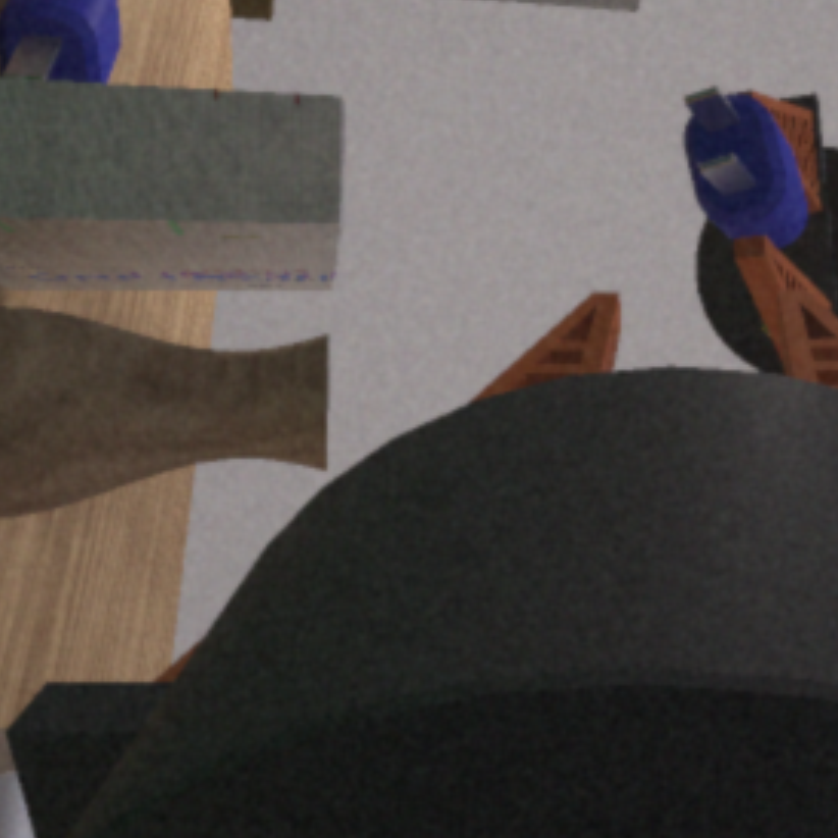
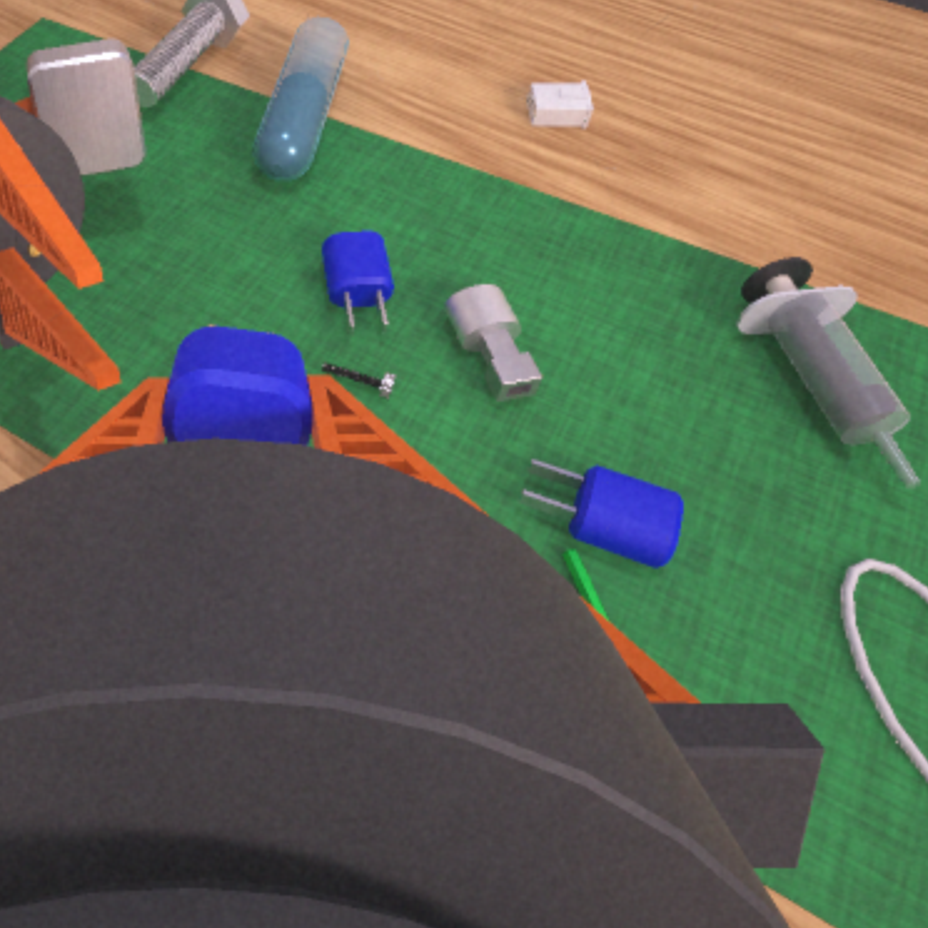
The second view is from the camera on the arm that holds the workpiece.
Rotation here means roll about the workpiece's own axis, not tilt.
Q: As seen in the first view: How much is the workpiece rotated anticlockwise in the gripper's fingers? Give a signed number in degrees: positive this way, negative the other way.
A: +9
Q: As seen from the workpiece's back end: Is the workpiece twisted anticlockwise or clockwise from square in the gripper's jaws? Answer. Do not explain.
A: clockwise
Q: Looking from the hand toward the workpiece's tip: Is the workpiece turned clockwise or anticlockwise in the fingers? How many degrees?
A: clockwise, 9°
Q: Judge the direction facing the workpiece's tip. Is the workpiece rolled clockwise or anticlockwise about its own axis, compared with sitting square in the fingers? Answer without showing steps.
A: anticlockwise
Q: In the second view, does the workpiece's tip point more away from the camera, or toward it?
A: away
